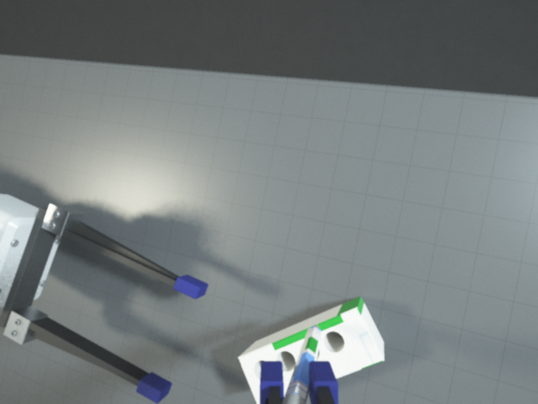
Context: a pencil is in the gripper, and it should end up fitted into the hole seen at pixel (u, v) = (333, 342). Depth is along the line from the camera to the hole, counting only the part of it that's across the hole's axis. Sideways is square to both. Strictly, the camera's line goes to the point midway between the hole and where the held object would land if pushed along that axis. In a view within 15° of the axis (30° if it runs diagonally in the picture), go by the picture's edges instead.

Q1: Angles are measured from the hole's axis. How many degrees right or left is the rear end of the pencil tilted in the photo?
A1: 6° right.
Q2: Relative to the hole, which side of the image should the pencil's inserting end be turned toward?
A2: Right
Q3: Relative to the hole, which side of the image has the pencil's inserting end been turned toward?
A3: Left
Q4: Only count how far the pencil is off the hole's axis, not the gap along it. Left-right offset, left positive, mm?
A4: 12.0 mm
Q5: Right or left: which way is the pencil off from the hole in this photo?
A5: It's off to the left.
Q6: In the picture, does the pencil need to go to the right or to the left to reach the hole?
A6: It needs to go to the right.
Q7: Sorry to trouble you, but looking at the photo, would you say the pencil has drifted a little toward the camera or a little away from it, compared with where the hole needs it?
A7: toward
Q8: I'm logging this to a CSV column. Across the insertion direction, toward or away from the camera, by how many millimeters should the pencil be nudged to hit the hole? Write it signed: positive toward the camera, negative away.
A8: -5.5
